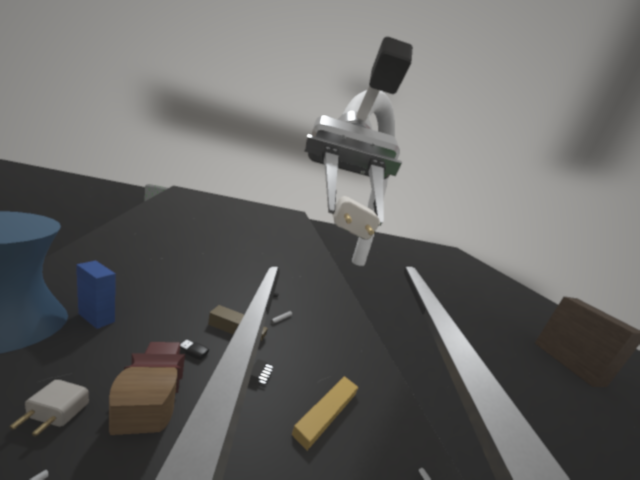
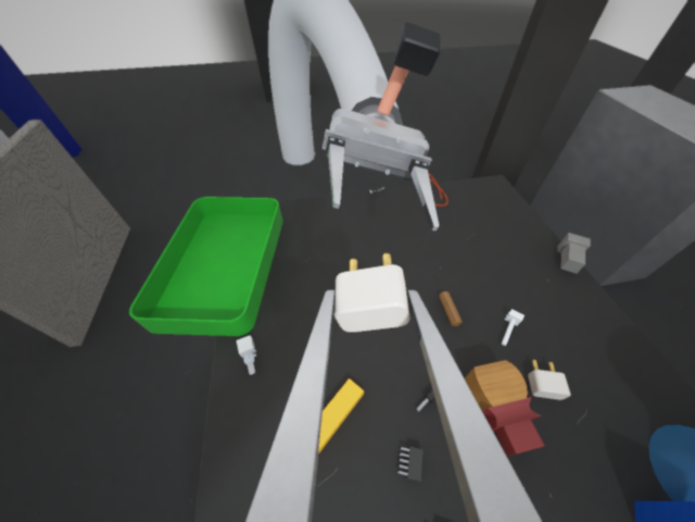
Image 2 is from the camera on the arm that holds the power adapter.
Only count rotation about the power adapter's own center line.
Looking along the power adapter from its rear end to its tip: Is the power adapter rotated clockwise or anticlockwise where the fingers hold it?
Anticlockwise
